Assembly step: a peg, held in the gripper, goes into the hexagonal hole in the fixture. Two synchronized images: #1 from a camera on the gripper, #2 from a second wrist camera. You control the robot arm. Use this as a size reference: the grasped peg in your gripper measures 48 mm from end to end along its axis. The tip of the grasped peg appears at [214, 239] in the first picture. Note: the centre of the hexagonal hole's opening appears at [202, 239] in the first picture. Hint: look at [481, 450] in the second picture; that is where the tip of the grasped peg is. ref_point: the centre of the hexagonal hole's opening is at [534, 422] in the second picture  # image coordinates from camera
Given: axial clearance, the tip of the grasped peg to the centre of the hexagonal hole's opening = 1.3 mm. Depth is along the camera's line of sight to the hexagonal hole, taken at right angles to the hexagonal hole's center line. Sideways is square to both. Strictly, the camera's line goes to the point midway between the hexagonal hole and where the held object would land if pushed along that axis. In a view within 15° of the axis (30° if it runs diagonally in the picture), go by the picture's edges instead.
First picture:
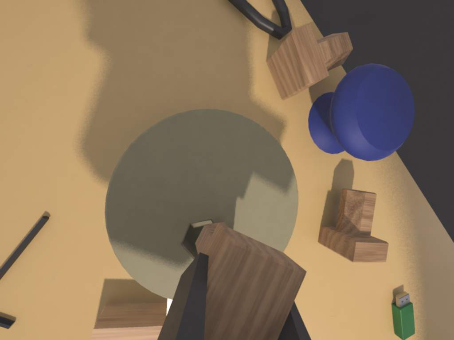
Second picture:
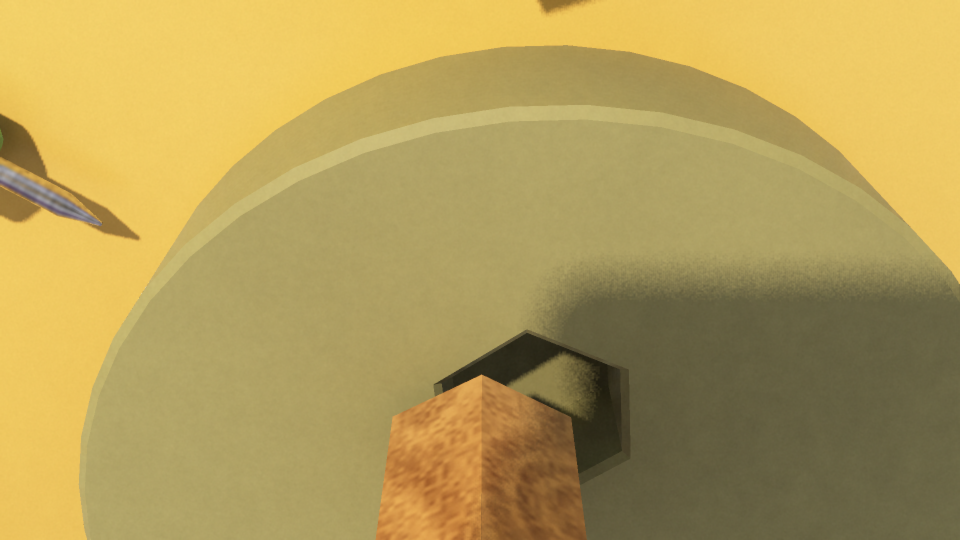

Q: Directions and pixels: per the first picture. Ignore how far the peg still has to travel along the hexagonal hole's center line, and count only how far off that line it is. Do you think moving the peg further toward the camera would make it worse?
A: No

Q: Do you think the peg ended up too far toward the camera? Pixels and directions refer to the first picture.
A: No

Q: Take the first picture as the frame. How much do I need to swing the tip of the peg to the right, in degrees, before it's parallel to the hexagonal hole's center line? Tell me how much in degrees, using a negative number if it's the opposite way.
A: 1

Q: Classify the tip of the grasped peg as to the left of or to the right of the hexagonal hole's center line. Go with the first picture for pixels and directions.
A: right

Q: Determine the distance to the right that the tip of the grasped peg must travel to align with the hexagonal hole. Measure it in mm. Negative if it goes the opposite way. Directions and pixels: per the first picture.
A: -5.9

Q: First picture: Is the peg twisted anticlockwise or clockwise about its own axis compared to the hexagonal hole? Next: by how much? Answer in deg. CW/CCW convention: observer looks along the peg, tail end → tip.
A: 5° clockwise

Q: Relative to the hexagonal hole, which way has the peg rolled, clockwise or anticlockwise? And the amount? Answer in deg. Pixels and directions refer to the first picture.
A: 5° clockwise
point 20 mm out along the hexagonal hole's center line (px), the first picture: [209, 258]
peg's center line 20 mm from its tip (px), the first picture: [224, 257]
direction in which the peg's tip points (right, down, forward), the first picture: [-0.28, -0.03, 0.96]
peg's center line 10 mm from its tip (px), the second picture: [481, 516]
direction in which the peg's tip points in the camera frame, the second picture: [0.00, -0.48, 0.88]
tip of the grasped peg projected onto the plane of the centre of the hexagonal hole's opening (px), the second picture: [481, 443]
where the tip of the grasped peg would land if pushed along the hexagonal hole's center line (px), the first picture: [214, 238]

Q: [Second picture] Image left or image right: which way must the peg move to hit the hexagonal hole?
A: Image right

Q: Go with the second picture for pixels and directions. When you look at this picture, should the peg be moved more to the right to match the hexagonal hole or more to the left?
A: right
